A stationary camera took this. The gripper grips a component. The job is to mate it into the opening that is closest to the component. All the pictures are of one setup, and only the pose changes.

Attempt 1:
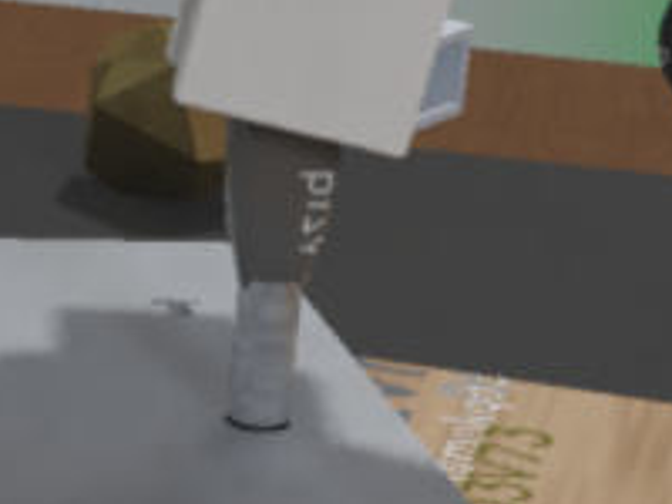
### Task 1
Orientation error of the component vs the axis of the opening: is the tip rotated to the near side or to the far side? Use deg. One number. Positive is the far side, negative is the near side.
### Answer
0.0
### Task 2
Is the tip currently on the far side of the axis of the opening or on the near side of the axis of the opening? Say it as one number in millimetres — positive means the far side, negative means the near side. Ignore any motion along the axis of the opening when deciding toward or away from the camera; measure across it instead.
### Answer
0.0
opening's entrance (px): (257, 420)
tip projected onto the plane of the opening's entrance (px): (257, 420)
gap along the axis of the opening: 0.5 mm

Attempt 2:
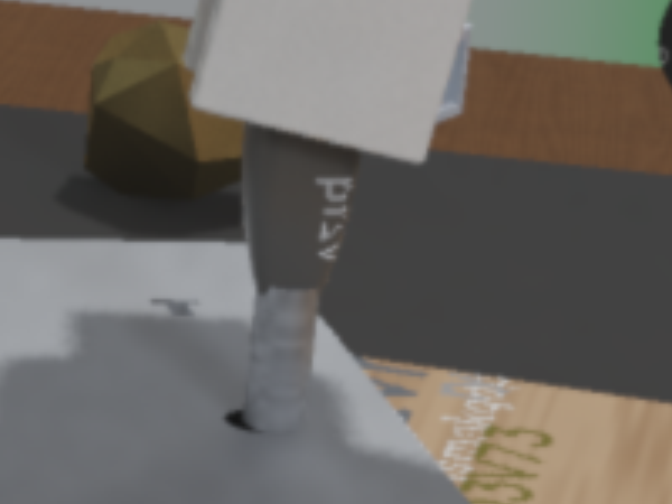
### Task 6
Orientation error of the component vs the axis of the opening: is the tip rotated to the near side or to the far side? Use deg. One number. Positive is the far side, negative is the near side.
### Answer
0.0
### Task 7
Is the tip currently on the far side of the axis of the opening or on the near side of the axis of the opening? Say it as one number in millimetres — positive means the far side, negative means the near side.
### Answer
-0.9
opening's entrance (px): (257, 420)
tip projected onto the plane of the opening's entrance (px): (274, 425)
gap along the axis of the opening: 0.3 mm

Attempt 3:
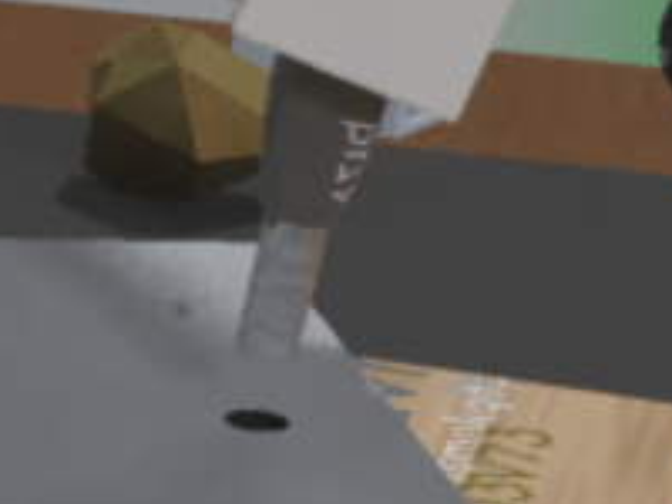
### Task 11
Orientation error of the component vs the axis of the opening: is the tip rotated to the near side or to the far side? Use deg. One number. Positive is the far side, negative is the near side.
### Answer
4.9
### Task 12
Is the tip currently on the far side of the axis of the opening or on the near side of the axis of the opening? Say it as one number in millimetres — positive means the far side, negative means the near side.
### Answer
-1.4
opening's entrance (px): (257, 420)
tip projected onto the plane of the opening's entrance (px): (258, 426)
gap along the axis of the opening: 7.1 mm

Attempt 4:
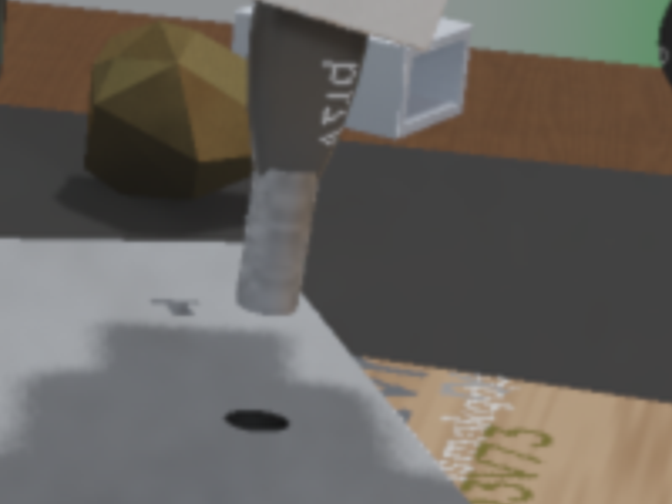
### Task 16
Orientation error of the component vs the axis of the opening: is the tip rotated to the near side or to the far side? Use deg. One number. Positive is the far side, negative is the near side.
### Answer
1.2
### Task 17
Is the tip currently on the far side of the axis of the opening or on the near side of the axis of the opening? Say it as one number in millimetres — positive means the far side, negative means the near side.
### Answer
1.6
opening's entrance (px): (257, 420)
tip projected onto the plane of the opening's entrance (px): (255, 414)
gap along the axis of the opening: 10.6 mm

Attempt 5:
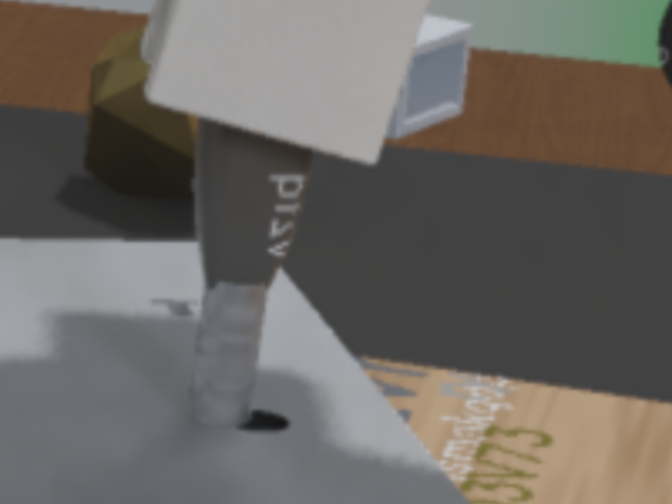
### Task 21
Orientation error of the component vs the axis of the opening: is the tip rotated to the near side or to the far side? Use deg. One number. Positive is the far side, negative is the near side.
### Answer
0.6
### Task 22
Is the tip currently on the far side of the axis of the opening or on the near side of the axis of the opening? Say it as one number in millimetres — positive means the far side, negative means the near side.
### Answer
-0.4
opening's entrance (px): (257, 420)
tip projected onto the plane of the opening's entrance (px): (218, 418)
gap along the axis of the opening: 0.3 mm

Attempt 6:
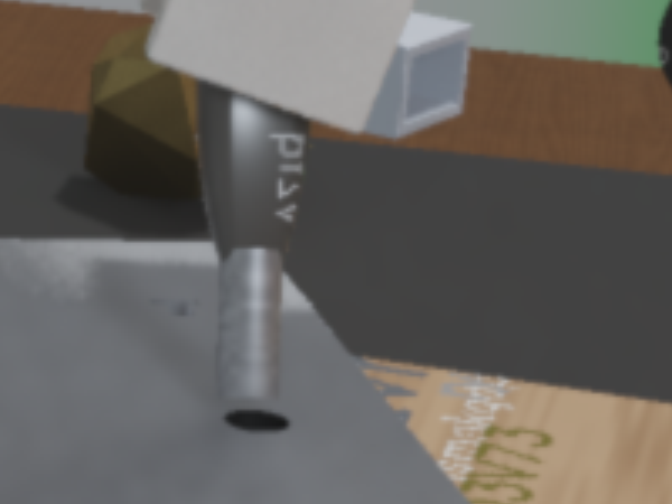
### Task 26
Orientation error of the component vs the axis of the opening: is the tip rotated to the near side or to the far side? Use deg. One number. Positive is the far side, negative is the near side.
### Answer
-19.1
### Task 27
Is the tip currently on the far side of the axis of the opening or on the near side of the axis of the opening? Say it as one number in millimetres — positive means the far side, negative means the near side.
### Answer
1.1
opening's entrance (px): (257, 420)
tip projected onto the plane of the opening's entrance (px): (246, 415)
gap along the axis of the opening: 1.7 mm

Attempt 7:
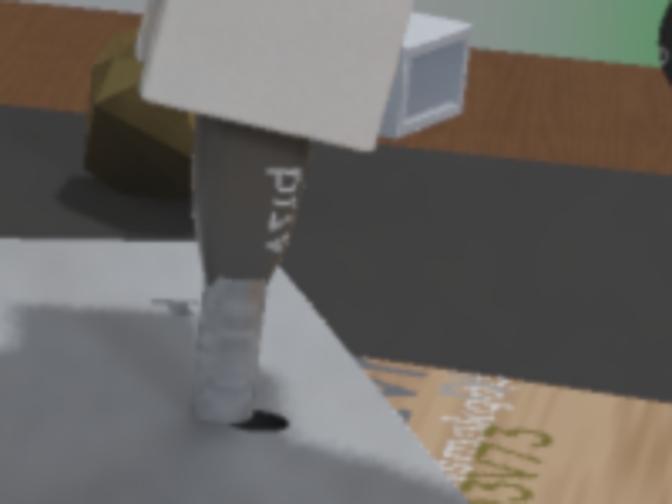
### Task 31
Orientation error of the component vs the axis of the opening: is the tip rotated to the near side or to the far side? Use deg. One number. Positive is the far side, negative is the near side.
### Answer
-0.4
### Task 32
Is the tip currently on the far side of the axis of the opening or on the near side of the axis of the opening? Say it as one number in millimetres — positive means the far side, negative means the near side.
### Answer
-0.4
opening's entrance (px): (257, 420)
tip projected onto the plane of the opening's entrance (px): (220, 418)
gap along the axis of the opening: 0.6 mm

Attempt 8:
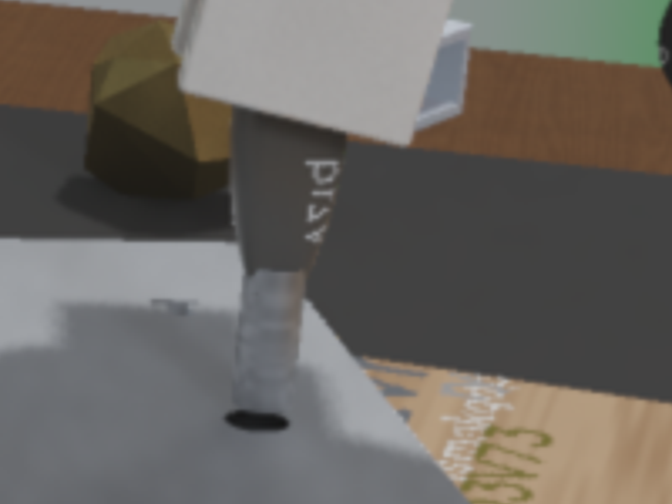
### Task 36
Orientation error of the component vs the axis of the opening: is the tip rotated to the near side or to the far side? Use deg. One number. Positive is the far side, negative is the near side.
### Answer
0.2
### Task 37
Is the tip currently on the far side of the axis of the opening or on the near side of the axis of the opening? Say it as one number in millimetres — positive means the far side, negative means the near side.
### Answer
1.9
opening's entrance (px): (257, 420)
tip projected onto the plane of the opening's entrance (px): (260, 414)
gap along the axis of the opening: 1.0 mm
